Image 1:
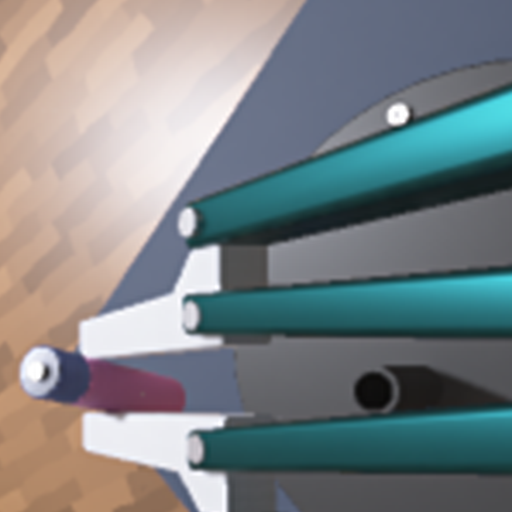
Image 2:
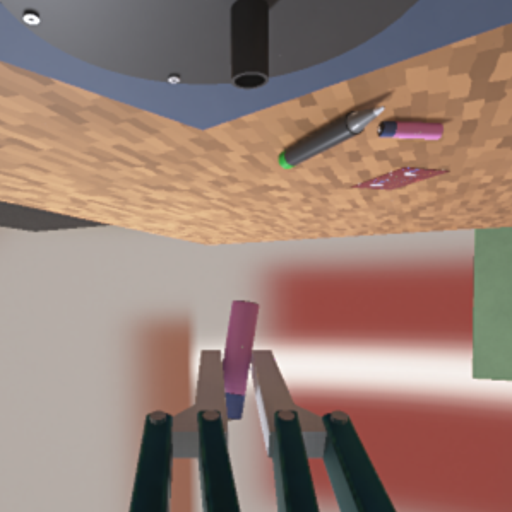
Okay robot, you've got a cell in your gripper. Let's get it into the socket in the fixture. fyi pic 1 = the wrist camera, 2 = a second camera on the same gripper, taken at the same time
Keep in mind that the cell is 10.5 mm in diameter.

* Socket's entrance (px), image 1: [373, 391]
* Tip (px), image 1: [166, 400]
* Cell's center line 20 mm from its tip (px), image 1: [113, 388]
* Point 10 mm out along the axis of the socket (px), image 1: [354, 393]
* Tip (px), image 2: [245, 302]
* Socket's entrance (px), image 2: [249, 81]
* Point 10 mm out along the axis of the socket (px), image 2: [250, 109]
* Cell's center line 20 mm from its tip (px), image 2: [237, 354]
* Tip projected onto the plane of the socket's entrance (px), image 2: [244, 87]
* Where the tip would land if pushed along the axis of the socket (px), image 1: [353, 387]
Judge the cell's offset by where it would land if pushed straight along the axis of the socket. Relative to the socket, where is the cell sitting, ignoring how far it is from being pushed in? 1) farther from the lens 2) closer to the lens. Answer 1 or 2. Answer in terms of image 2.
1
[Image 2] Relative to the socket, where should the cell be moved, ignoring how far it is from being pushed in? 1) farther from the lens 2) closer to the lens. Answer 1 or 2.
2
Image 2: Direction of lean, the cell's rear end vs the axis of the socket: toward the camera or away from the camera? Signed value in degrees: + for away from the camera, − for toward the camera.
-7
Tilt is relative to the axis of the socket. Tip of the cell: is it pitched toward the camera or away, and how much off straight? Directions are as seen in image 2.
Away, 7°
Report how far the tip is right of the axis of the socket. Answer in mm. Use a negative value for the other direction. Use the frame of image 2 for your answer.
-1.9
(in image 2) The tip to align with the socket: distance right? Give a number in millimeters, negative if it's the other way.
1.9
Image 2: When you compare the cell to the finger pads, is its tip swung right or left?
Right
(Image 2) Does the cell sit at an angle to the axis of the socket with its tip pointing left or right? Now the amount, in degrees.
9 degrees right
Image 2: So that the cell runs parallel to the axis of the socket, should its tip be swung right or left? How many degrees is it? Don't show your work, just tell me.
9 degrees left
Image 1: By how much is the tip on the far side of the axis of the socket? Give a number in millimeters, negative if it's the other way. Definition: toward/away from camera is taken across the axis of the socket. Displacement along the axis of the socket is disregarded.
5.6
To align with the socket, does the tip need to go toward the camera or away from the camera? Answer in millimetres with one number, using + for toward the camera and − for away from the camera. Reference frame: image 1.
5.6
